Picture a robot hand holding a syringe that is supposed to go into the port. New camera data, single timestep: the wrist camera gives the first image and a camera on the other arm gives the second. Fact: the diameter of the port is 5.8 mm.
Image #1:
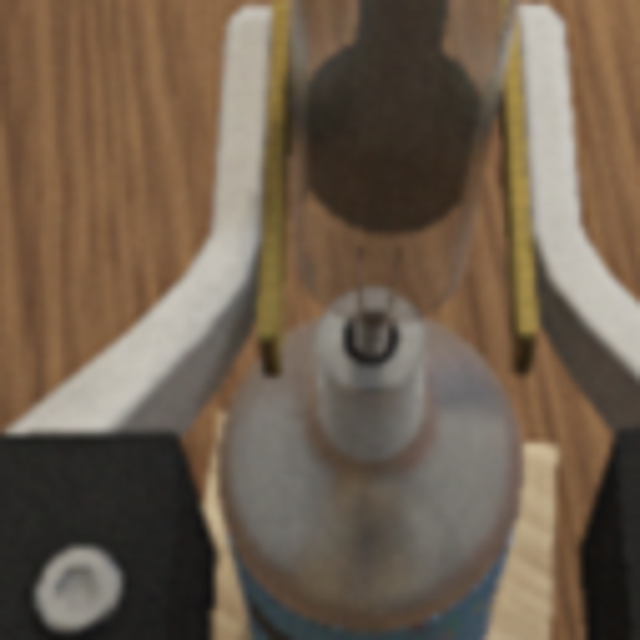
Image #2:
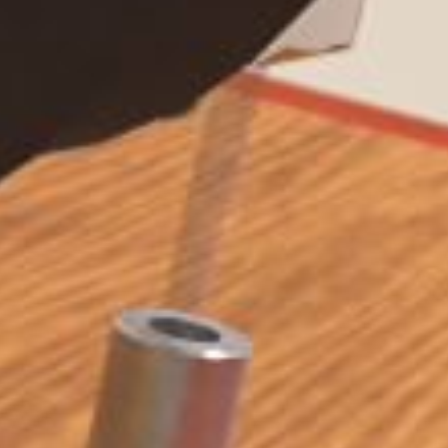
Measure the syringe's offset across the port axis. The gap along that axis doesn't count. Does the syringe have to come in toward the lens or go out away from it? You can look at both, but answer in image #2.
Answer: out
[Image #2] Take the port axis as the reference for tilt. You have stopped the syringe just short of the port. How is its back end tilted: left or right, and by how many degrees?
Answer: Right, 2°
